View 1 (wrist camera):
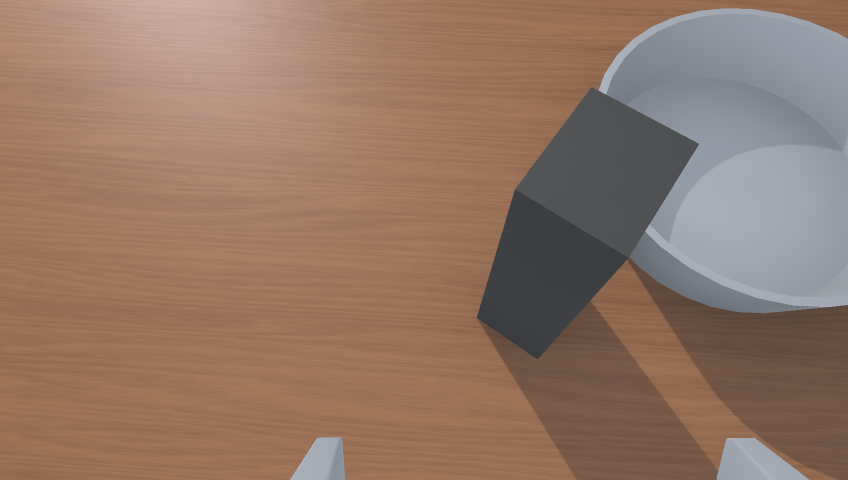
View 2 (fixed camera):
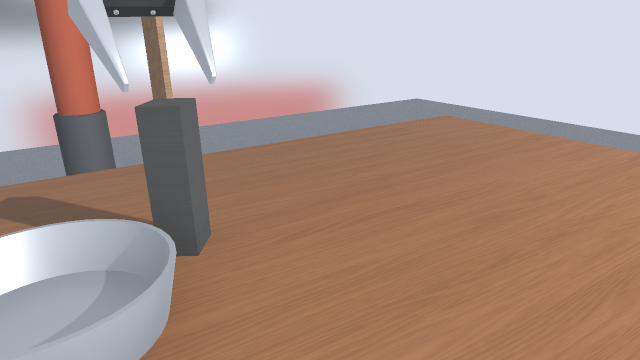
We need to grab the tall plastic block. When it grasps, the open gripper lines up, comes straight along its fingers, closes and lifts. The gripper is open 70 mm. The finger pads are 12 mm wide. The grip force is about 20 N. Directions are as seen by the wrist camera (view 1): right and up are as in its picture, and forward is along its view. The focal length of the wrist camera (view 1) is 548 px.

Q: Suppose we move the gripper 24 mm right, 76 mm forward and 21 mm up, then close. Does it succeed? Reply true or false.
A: false

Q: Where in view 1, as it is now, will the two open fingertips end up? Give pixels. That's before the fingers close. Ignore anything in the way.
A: [450, 299] and [666, 299]
